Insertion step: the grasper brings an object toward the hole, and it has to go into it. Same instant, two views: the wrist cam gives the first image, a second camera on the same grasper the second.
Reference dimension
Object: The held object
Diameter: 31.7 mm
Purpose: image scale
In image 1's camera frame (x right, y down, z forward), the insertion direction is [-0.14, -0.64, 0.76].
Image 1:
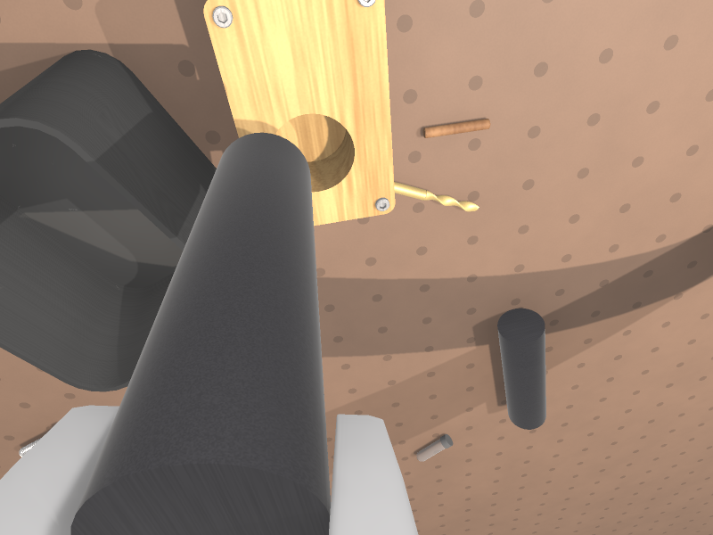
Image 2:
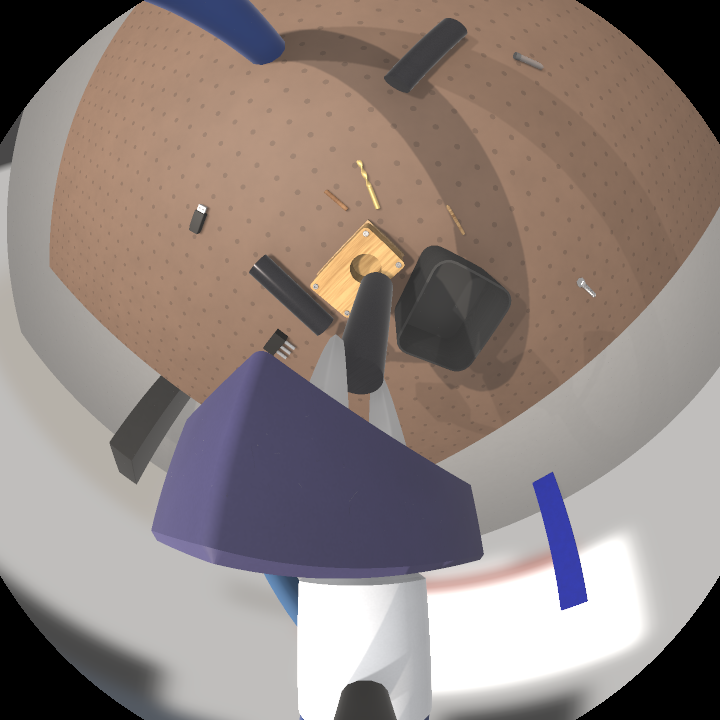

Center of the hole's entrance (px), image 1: [312, 155]
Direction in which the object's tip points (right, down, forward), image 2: [0.15, -0.66, 0.74]
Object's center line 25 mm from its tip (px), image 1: [260, 209]
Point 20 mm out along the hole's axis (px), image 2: [364, 274]
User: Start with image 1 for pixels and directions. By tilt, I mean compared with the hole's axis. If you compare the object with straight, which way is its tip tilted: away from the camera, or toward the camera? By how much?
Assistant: Away from the camera, 7 degrees
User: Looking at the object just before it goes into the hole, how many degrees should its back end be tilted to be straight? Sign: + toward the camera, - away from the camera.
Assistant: -7°
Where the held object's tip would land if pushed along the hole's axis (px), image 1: [265, 157]
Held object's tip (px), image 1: [265, 178]
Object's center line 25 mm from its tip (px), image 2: [373, 299]
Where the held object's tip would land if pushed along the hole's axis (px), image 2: [376, 281]
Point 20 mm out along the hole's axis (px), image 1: [316, 181]
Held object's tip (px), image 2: [376, 287]
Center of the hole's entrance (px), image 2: [365, 269]
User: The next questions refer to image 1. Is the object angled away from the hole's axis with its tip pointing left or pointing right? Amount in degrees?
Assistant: 2° right
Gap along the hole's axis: 15.6 mm
